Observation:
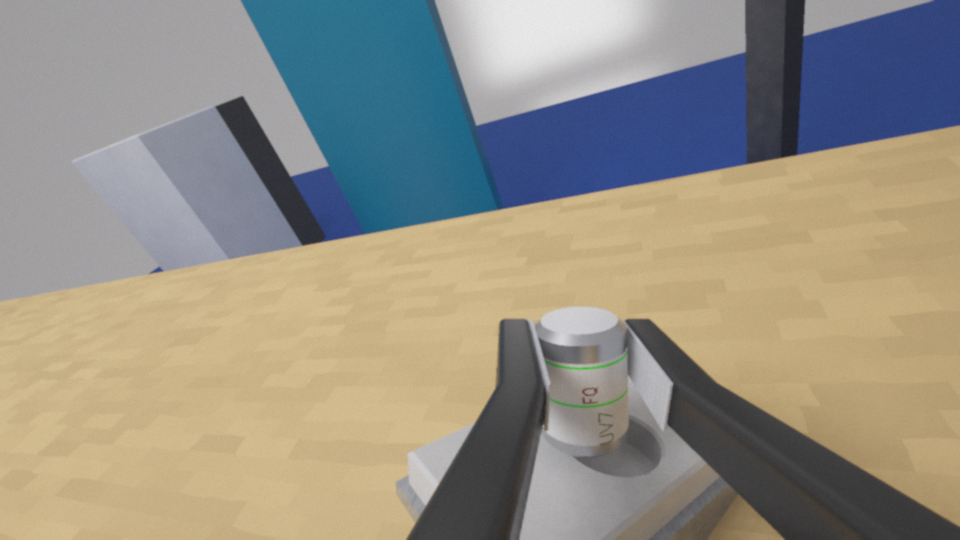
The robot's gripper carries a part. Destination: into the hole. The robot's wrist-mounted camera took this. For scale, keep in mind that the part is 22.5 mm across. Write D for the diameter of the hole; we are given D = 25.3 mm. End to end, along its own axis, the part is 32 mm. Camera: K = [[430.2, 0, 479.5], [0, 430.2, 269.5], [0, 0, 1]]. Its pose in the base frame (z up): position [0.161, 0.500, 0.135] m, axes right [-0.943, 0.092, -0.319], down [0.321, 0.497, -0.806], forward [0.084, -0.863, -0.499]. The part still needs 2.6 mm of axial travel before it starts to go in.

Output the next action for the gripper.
Tilt the part's back end 7° right, pivoting on its leading end. Shift the part 7.1 mm right and 3.8 mm farther from the camera. Then slide it straight in.
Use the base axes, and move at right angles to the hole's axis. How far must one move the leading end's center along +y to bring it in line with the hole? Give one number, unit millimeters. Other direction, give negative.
-0.6
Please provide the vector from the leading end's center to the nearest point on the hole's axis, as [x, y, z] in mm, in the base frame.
[-7.5, -0.6, -2.8]
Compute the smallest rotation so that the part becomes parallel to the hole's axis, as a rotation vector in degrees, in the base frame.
[-4, -5, -3]
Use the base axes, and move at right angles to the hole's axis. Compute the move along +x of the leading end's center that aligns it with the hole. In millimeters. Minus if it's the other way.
-7.5
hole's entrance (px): (611, 439)
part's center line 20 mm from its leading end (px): (580, 365)
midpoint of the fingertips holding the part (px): (574, 337)
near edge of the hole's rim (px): (609, 472)
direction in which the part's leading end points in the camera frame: [0.10, 0.97, 0.24]
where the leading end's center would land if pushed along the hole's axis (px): (583, 442)
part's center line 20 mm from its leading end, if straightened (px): (589, 367)
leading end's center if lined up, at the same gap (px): (612, 431)
